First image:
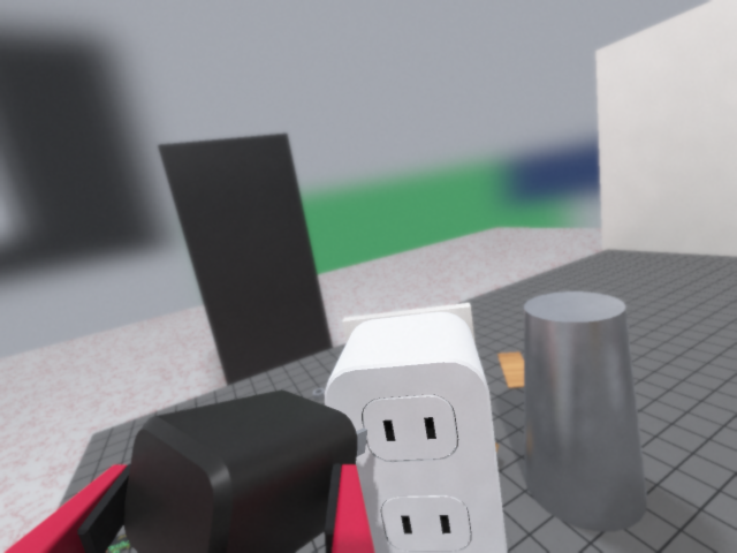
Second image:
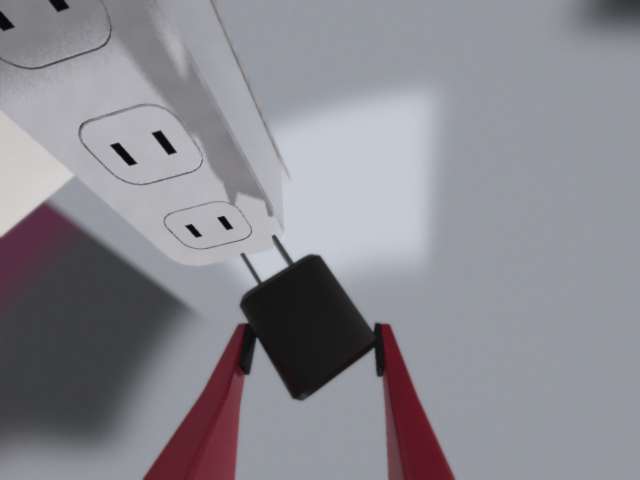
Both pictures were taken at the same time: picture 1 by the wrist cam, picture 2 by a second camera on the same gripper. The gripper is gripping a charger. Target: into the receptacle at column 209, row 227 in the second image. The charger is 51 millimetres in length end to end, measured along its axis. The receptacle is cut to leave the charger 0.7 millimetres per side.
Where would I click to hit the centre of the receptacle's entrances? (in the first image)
x=409, y=429
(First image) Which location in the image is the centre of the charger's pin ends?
x=347, y=432
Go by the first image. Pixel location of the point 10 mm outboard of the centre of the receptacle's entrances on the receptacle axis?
x=408, y=452
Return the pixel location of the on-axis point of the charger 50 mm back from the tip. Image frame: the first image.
x=169, y=506
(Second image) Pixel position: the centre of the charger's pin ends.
x=258, y=246
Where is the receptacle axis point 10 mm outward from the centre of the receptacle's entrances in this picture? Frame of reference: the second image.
x=206, y=248
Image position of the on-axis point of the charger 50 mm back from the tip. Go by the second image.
x=335, y=369
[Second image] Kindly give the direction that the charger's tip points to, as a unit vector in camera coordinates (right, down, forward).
[-0.56, -0.79, 0.27]
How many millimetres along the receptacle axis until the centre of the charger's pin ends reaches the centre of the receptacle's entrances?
8.9 mm
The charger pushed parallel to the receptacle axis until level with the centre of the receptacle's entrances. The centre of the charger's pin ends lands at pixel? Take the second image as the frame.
x=258, y=228
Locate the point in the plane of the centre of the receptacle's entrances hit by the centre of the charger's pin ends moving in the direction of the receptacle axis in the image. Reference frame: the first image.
x=353, y=413
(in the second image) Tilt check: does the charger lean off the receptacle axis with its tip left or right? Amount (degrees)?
Left, 31°
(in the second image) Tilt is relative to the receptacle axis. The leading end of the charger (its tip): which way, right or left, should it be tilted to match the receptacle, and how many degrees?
Right, 31°
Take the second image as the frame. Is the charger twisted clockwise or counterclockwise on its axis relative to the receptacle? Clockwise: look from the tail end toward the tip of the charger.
Clockwise
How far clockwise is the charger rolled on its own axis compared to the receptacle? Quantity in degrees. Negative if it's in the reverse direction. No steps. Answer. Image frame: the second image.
10
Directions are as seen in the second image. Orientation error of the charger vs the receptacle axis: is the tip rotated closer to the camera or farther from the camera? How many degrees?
Closer, 9°
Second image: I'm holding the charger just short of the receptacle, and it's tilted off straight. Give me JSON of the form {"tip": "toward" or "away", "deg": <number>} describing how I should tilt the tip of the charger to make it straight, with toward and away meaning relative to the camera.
{"tip": "away", "deg": 9}
